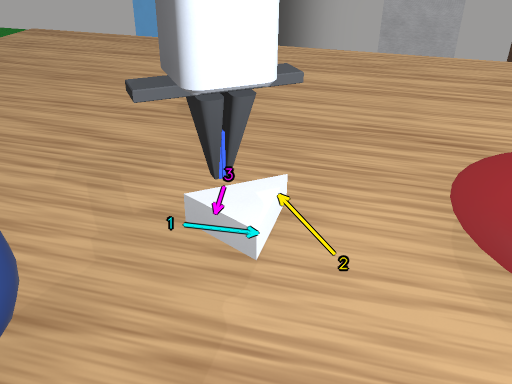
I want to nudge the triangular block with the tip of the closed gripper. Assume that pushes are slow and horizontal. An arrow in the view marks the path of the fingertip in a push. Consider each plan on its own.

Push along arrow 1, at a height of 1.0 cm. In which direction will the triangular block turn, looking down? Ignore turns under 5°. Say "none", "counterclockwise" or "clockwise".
counterclockwise

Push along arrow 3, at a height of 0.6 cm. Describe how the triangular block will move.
It slides, and turns counterclockwise by about 25° (seen from above).
